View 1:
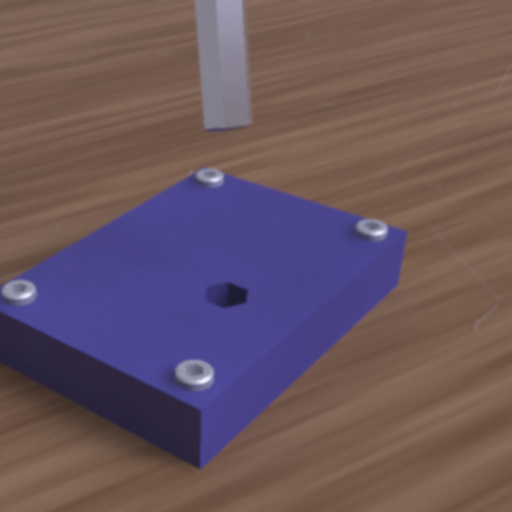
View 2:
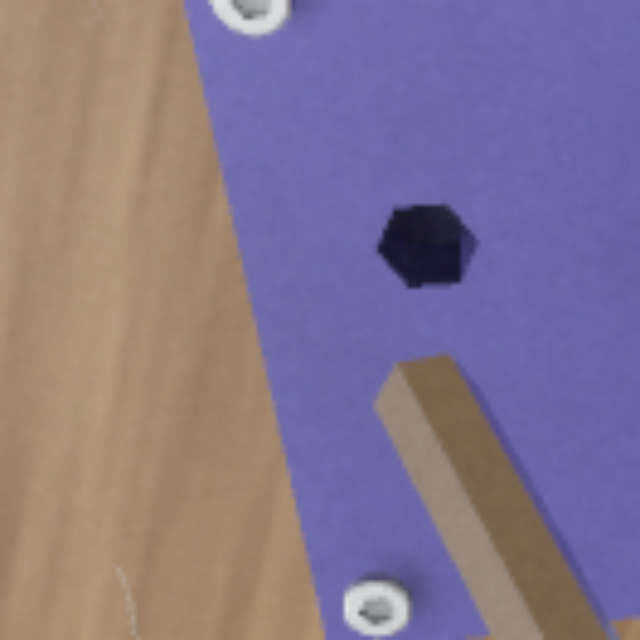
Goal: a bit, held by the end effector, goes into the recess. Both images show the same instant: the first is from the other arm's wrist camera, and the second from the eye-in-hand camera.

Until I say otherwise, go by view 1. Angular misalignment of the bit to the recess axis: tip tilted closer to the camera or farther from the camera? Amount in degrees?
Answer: Closer, 18 degrees
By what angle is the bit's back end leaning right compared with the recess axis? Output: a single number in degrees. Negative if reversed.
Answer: -6
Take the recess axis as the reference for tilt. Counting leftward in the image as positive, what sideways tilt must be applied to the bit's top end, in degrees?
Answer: -6°
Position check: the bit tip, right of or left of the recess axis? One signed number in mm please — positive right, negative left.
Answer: -0.5
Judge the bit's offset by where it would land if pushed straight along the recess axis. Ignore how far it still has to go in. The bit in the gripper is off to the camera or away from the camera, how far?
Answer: To the camera, 0.8 mm.
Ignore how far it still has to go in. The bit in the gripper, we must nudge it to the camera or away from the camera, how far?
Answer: Away from the camera, 0.8 mm.
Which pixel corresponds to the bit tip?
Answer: [229, 128]
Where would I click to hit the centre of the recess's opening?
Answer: [226, 294]
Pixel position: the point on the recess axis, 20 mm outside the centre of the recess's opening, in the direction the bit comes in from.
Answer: [229, 196]
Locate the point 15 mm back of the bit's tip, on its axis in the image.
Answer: [222, 29]
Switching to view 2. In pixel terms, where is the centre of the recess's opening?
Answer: [427, 246]
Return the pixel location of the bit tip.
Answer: [424, 391]
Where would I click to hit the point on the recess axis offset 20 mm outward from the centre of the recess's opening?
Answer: [427, 337]
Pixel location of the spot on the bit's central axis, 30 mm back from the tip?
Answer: [550, 625]
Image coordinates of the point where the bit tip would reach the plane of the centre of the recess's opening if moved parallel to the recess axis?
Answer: [425, 236]
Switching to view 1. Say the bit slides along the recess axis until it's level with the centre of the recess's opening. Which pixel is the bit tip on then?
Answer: [223, 297]
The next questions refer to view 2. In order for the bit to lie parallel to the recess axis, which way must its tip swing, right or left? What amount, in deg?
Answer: Right, 17 degrees
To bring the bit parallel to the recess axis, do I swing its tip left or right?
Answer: Right
